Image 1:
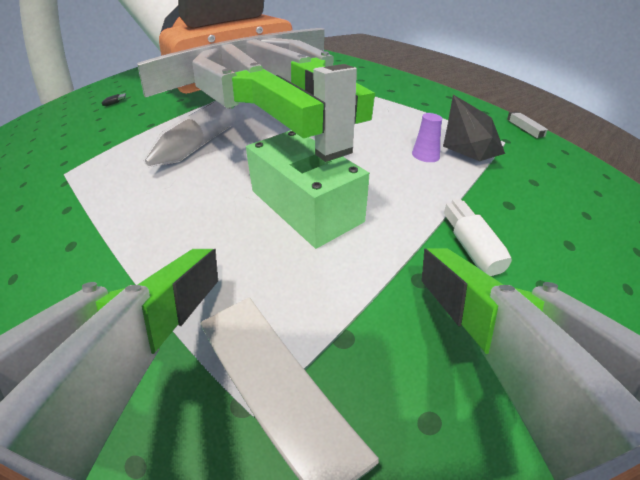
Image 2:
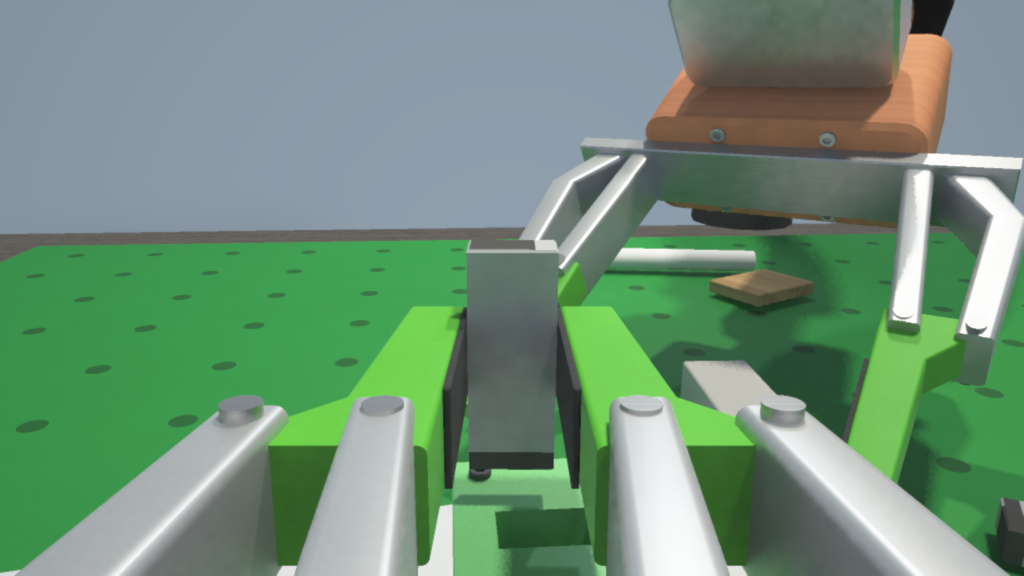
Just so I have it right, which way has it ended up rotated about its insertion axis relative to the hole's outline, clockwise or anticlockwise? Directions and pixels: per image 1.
Clockwise

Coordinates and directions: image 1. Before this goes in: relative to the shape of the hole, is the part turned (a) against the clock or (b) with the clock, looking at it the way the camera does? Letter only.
b

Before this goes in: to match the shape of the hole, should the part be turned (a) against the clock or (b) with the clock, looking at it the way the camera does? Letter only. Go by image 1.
a

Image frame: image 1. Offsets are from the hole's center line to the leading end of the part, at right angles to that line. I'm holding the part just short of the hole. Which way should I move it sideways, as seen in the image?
Left.

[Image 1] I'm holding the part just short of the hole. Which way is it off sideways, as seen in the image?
Right.

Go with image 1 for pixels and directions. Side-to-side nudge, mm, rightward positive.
-11 mm

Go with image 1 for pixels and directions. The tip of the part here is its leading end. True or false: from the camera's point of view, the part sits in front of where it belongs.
True

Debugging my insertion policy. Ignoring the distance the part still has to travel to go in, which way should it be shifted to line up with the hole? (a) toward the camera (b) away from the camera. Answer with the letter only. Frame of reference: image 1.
b
